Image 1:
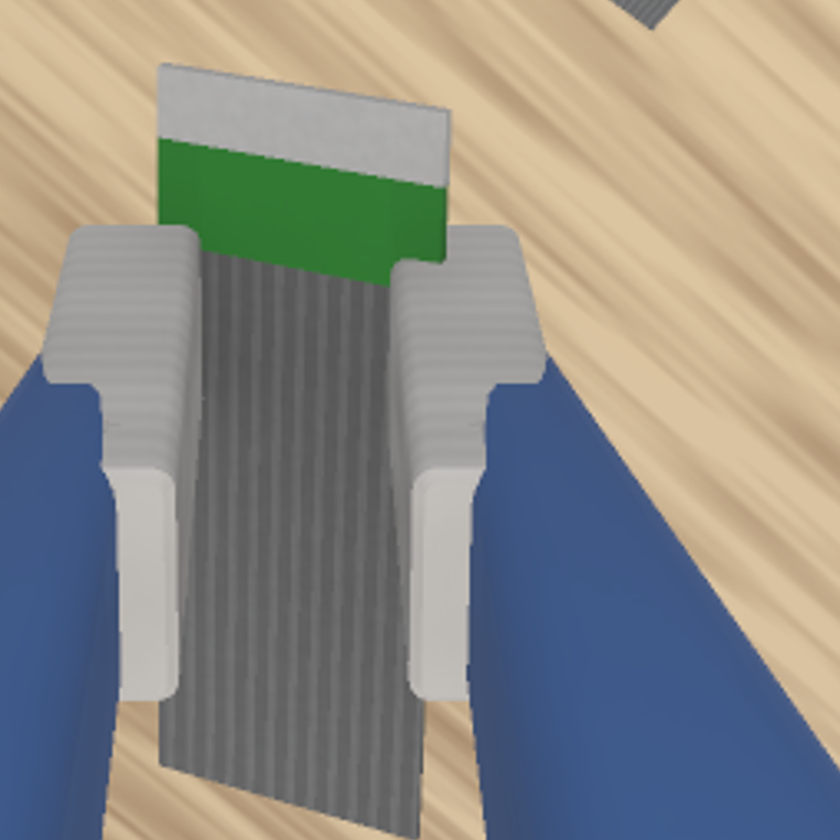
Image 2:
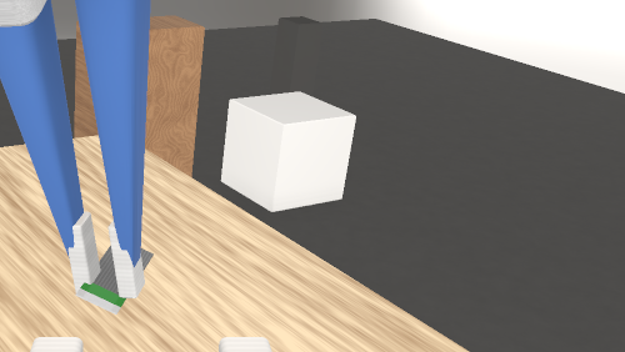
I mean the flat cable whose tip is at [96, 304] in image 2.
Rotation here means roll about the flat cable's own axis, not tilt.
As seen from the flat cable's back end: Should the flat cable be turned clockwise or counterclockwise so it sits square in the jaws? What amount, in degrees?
clockwise, 25°
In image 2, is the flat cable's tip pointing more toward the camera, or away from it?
toward
